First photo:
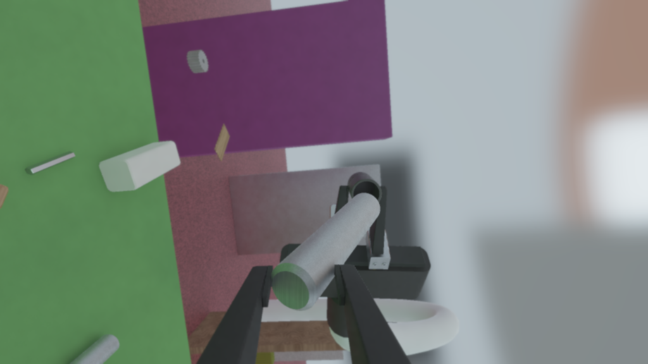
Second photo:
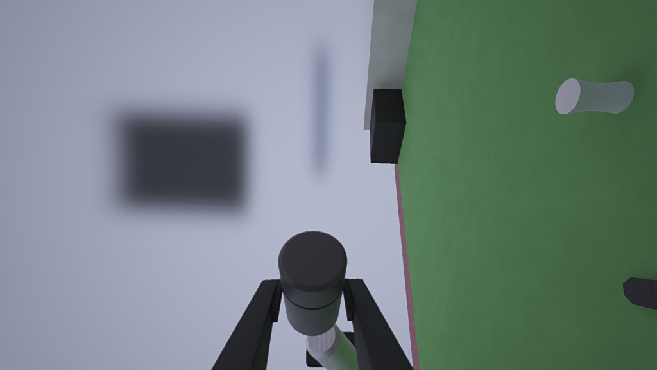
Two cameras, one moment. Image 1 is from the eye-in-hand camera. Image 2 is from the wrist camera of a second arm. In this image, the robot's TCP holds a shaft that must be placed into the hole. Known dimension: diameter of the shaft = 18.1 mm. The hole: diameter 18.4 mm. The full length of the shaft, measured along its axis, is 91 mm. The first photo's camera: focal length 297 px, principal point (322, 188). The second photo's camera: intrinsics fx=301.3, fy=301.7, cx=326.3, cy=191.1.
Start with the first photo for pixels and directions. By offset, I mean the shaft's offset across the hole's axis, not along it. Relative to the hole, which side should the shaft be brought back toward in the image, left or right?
Right
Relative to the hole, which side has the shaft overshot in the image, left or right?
Left
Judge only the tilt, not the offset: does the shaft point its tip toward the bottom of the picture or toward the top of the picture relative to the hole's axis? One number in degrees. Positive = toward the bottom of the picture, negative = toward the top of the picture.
-5
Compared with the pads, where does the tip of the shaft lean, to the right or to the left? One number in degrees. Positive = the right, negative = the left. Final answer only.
+27
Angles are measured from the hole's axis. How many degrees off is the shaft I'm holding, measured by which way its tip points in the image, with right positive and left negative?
23°
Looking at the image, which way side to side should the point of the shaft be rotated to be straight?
Left
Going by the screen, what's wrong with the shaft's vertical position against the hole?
It's low
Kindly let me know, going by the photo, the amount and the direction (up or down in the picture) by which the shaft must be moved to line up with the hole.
Up, 2 mm
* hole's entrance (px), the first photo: (366, 194)
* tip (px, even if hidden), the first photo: (365, 206)
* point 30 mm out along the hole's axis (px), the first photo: (372, 203)
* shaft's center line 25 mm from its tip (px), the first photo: (352, 221)
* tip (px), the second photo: (321, 336)
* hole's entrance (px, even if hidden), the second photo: (312, 308)
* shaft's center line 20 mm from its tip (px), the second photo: (335, 352)
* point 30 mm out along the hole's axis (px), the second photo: (312, 333)
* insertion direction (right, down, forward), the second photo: [0.03, -0.68, -0.73]
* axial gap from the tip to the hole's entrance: 31 mm
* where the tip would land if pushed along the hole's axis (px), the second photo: (323, 312)
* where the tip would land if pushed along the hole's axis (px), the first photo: (360, 196)
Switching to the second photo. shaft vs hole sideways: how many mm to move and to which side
4 mm, left
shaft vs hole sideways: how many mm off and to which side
4 mm, right
